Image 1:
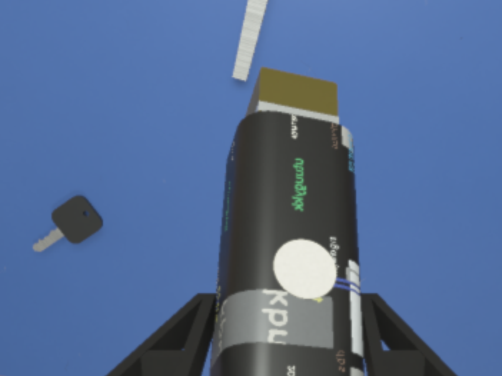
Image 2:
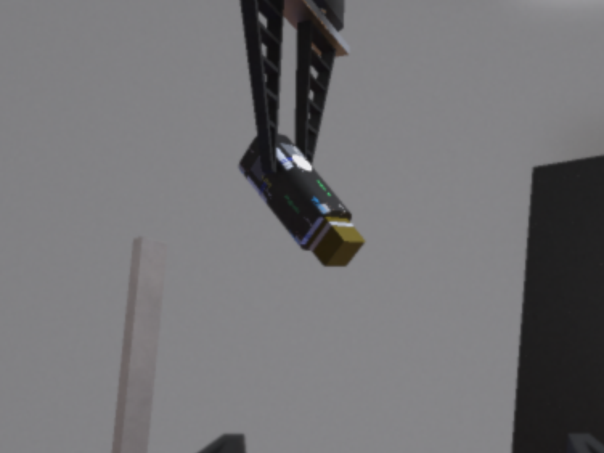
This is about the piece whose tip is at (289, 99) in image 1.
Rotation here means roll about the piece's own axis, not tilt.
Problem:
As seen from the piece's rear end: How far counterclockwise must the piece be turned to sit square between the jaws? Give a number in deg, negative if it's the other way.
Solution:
16.8

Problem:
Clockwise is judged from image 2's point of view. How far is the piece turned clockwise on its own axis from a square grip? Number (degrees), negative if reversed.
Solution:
-16.8

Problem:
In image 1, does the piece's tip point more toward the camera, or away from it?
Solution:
Away

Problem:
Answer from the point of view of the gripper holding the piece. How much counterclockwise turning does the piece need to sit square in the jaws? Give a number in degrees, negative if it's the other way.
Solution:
16.8

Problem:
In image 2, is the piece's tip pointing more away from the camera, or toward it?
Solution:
Toward
